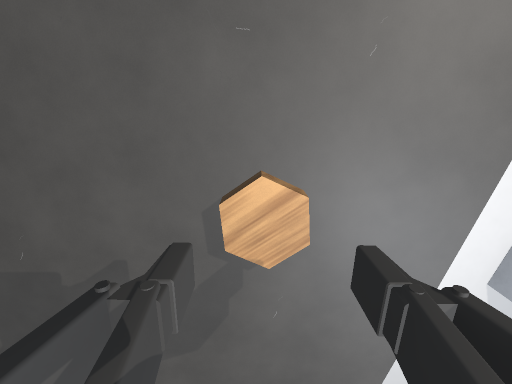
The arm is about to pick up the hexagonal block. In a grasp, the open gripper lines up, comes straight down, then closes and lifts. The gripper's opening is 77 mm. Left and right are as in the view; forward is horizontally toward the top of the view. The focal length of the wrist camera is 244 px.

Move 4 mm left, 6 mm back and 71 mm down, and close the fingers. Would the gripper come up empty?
No.

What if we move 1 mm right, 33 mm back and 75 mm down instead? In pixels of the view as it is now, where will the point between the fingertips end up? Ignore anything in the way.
(266, 248)

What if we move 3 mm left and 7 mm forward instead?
(266, 254)

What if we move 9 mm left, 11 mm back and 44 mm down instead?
(255, 243)

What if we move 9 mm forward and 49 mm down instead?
(268, 212)
